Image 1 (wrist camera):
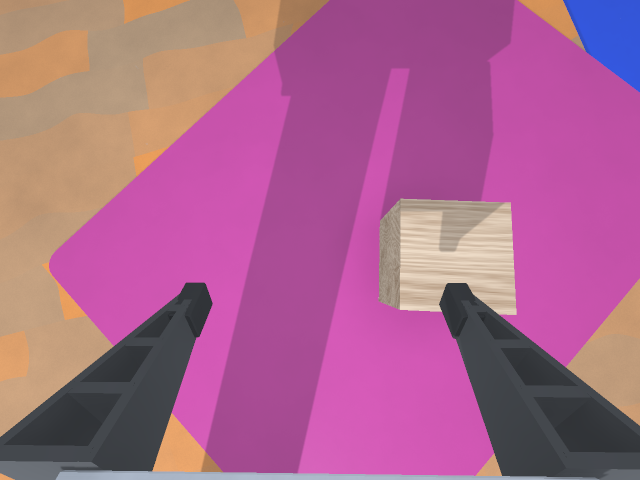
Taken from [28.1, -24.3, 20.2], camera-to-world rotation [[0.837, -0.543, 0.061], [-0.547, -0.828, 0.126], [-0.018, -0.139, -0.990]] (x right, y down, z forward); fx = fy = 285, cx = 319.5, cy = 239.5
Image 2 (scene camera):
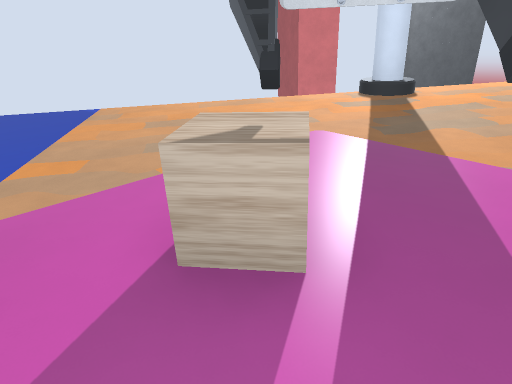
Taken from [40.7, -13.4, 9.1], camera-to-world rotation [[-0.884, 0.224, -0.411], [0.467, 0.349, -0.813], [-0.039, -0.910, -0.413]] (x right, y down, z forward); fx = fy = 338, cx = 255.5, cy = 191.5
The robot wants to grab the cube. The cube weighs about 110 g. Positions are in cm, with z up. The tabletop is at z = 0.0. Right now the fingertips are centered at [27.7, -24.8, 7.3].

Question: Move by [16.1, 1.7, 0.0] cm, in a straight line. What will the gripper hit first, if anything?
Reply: Nothing

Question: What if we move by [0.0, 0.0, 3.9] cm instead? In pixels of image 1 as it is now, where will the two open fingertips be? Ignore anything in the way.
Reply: [159, 299] and [494, 300]

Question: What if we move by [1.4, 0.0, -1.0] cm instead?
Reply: [242, 276] and [456, 277]
